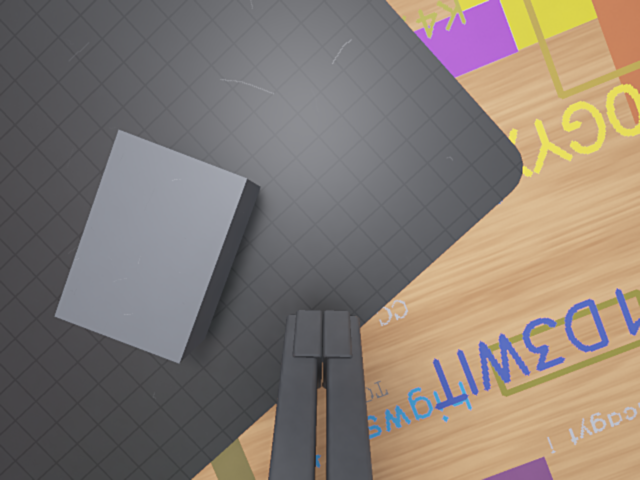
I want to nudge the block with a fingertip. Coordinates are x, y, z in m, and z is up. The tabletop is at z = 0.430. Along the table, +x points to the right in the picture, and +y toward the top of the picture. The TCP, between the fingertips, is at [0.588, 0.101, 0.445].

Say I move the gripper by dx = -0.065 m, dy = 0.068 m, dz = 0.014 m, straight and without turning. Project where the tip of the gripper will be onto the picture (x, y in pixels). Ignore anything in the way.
[130, 141]

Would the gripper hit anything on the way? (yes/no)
yes
